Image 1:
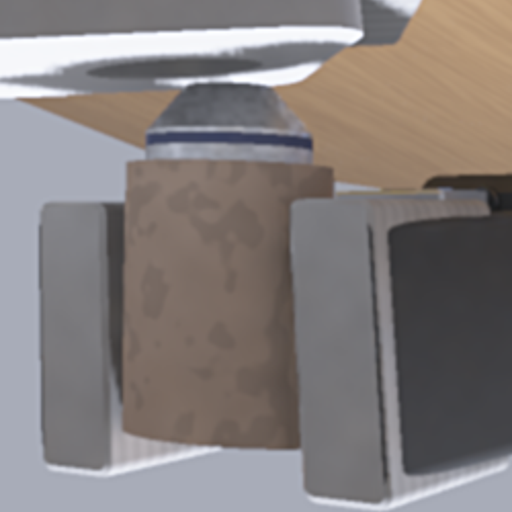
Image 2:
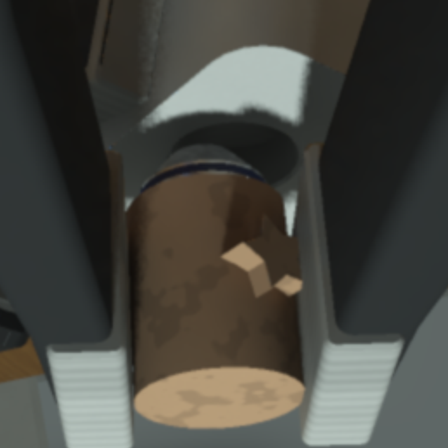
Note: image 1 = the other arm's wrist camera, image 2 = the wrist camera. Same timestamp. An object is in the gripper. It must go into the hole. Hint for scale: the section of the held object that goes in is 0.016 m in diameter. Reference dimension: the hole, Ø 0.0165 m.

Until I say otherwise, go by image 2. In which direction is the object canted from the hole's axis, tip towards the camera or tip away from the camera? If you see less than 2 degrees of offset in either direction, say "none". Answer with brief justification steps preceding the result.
If it were straight, the object would be seen about 56° from end-on
It's seen about 59° from end-on
Its tail end leans 59 - 56 = 3° away from the camera, so its tip points towards the camera
=> Towards
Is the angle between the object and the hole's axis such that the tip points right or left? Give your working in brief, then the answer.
Tip at (200, 161)
30 mm back along its center line: (218, 382)
If it were straight, that would be at (203, 378)
The difference has a component of 14.7 px right
At about 8.68 px/mm, that's 14.7 / 8.68 = 1.7 mm
Its tail end leans asin(1.7 / 30) = 3° that way, so its tip points left
=> Left
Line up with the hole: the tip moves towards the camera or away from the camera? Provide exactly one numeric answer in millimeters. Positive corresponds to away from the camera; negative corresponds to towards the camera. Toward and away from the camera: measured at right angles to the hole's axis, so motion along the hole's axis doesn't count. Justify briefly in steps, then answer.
Image 2: tip at (200, 161), hole at (234, 161)
Image 1: tip at (228, 85), hole at (173, 69)
Let g be the gap along the axis, d the offset away from image 2's camera, and s the offset to the right in image 2
s ≈ -4.3 mm
In image 2 it looks -0.1 mm out along the axis: 0.83 g + 0.55 d + 0.01 s = -0.1
In image 1 it looks 1.9 mm out along the axis: 0.99 g - 0.09 d + 0.06 s = 1.9
Solving: g = 1.9 mm, d = -3.0 mm
=> 3.0
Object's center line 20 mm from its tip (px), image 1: (229, 298)
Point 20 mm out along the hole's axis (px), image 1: (187, 280)
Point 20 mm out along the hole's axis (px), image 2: (238, 298)
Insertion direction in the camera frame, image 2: [0.03, -0.87, 0.49]
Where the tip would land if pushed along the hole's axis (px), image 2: (200, 149)
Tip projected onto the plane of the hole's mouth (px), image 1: (227, 66)
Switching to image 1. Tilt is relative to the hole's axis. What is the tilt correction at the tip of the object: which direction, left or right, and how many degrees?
Left, 4°
